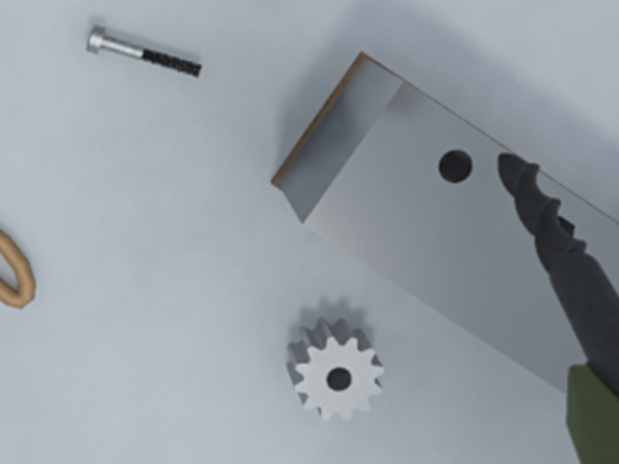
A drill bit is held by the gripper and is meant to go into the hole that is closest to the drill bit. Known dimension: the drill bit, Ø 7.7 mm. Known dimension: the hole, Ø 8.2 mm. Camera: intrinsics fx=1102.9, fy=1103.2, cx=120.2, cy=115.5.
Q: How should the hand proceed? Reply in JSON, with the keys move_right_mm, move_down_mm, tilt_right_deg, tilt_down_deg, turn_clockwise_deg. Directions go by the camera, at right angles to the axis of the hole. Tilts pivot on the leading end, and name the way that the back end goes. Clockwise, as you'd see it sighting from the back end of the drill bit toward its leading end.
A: {"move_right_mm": 0.7, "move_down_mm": 9.5, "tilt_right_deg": 10, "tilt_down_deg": -6, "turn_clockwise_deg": 0}
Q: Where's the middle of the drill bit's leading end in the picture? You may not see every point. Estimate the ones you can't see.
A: (515, 164)
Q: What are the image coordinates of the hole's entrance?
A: (455, 166)
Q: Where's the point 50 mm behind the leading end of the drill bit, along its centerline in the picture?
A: (570, 265)
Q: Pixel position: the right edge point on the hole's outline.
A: (472, 166)
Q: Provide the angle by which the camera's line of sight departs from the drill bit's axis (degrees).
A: 21°
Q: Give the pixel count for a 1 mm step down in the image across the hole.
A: 4.1
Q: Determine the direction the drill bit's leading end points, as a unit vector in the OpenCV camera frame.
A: [0.17, -0.27, 0.95]
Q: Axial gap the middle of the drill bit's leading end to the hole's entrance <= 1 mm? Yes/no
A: no
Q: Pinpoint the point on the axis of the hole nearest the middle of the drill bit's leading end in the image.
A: (515, 210)
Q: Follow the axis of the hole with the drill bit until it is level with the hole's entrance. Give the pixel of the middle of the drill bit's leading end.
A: (454, 126)
